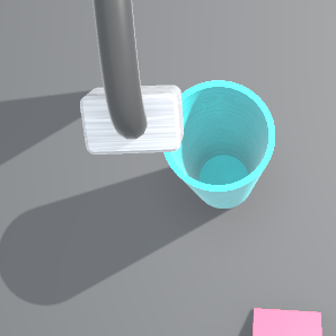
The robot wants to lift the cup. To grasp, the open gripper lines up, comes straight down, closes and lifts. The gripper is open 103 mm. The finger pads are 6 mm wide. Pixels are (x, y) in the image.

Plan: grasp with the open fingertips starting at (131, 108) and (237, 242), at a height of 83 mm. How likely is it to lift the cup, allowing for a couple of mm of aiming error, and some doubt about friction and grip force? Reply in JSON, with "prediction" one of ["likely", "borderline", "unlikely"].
{"prediction": "borderline"}
